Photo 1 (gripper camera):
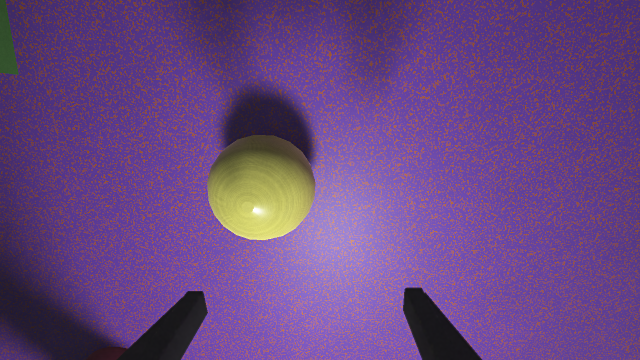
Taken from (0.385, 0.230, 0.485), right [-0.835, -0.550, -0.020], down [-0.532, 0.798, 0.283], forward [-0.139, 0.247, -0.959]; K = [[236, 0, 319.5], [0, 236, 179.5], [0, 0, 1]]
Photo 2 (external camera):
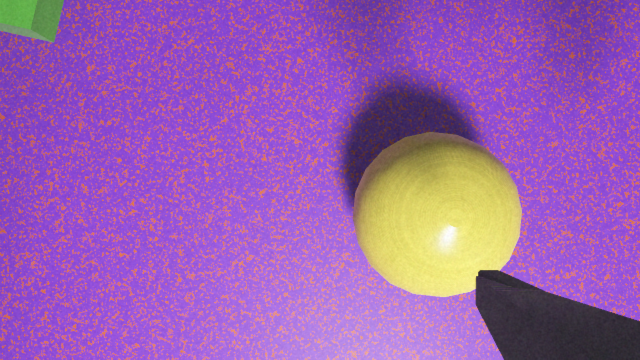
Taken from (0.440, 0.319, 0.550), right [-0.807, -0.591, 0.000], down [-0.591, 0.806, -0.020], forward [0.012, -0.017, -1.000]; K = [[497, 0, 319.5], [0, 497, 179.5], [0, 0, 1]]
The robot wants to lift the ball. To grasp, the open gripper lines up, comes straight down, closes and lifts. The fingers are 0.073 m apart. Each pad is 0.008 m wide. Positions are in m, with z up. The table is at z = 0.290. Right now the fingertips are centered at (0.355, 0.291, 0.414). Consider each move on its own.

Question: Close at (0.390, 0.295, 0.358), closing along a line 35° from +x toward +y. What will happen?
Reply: It slips out of the fingers as they lift.

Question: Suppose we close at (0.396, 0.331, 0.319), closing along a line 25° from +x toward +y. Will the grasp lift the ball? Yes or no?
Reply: No

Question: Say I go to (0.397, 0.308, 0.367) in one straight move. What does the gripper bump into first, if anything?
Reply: Nothing

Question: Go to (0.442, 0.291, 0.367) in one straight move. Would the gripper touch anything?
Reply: No
